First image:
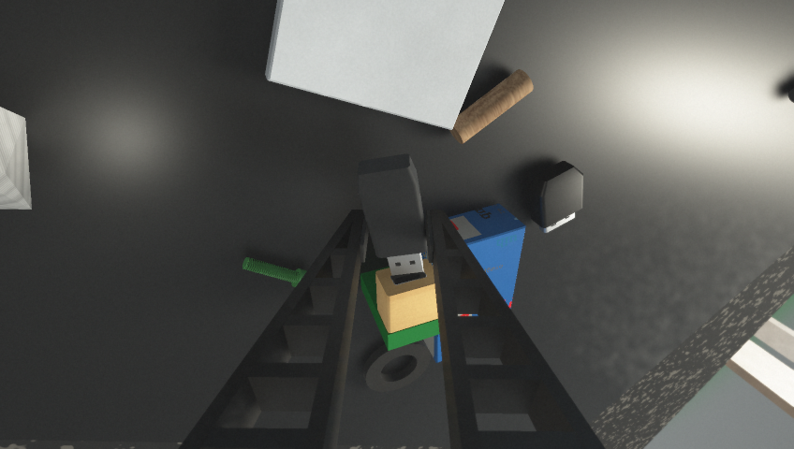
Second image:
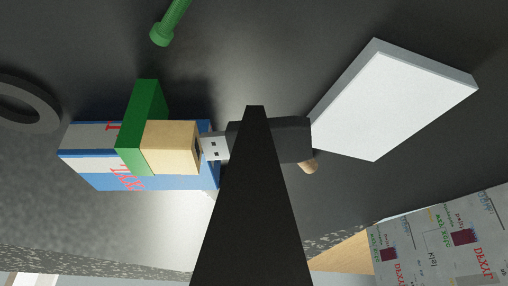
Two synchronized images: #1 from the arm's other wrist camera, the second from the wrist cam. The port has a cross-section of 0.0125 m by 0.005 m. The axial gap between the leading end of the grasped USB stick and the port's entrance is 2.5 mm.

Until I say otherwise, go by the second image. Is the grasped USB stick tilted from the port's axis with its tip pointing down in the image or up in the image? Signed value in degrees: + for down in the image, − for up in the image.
5
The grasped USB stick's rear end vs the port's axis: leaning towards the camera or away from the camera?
Towards
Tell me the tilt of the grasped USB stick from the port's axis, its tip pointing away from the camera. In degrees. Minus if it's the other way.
10
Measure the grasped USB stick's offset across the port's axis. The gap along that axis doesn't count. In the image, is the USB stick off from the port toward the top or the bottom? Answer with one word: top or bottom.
top
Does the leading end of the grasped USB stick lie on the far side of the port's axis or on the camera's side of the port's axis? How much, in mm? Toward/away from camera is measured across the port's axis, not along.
Far side, 0.5 mm
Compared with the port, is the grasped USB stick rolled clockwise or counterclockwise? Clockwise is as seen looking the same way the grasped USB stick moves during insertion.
Clockwise
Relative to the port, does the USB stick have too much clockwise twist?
Yes.
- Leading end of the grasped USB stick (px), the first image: (407, 269)
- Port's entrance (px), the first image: (408, 276)
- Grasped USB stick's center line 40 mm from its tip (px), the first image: (387, 180)
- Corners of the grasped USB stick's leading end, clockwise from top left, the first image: (391, 267), (423, 263), (423, 272), (391, 276)
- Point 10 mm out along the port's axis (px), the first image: (409, 255)
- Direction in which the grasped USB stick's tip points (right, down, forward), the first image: [0.17, 0.77, 0.62]
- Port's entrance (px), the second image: (197, 148)
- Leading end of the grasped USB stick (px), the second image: (203, 146)
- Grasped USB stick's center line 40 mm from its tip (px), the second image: (296, 139)
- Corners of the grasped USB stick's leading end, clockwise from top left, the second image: (201, 132), (207, 154), (205, 161), (198, 138)
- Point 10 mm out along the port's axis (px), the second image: (220, 149)
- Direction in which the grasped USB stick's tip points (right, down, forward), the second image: [-0.98, 0.08, 0.17]
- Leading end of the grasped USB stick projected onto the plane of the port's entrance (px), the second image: (197, 146)
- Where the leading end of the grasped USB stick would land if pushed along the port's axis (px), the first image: (407, 274)
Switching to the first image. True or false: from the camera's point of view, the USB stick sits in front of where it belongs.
False
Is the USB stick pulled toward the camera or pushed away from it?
pushed
